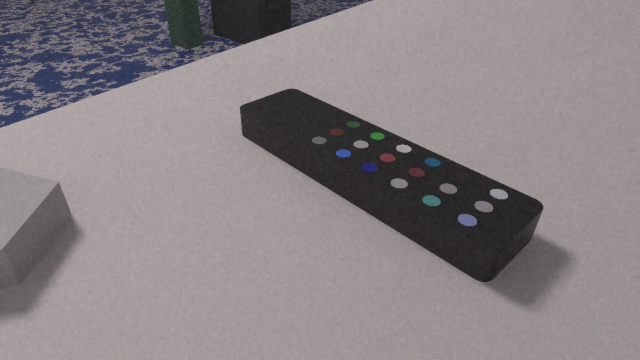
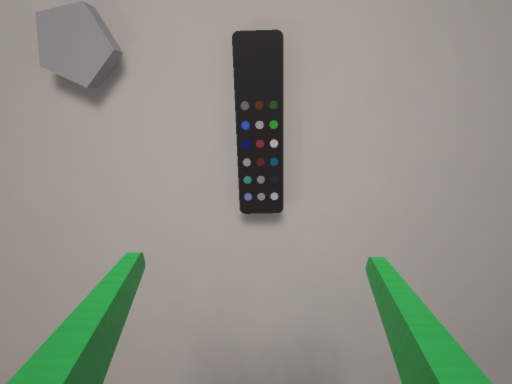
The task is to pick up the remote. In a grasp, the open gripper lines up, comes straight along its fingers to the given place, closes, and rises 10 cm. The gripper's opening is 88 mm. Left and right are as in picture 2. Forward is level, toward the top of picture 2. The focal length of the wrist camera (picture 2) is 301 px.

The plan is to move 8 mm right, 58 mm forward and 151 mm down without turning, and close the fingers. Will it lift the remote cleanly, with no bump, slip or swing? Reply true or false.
false
